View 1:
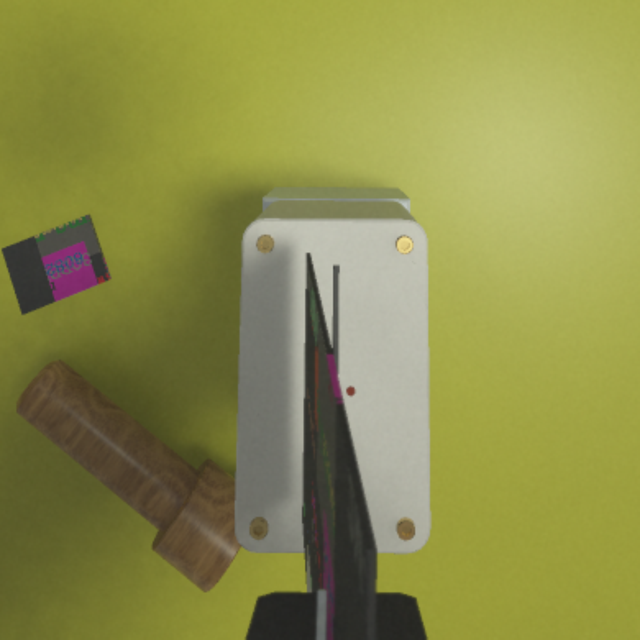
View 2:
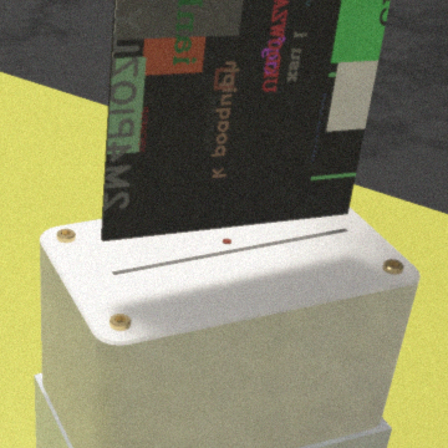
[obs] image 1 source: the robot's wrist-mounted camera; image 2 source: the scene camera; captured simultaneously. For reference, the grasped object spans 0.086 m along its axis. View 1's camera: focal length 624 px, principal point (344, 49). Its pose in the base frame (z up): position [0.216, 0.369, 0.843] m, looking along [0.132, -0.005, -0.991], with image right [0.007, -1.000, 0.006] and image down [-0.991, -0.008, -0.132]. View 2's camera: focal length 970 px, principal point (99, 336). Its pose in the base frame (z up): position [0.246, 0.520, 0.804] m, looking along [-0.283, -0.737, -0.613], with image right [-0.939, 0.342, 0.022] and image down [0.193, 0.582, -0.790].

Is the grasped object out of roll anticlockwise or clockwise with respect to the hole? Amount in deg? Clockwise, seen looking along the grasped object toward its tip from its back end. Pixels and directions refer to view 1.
0°
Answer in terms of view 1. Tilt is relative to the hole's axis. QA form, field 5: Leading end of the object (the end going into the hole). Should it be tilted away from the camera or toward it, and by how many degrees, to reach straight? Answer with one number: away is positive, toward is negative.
4°
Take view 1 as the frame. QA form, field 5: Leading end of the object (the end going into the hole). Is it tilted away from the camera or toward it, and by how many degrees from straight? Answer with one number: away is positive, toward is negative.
-4°
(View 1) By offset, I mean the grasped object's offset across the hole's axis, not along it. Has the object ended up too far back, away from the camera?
No
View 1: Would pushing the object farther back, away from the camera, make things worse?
No
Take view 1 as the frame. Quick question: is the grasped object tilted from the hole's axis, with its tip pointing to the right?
no
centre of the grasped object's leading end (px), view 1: (306, 384)
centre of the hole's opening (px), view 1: (335, 390)
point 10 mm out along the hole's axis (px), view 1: (334, 410)
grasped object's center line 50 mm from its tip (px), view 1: (326, 565)
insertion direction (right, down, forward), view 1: [-0.01, 0.13, 0.99]
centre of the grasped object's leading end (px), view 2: (229, 227)
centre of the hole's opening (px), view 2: (234, 250)
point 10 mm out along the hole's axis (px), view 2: (239, 209)
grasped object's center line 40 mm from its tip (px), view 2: (256, 18)
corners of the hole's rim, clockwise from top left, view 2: (115, 270), (341, 228), (345, 232), (118, 274)
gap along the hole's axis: 10.3 mm
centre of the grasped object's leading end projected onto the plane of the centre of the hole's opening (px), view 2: (224, 270)
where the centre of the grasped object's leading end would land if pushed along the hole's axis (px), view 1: (308, 365)
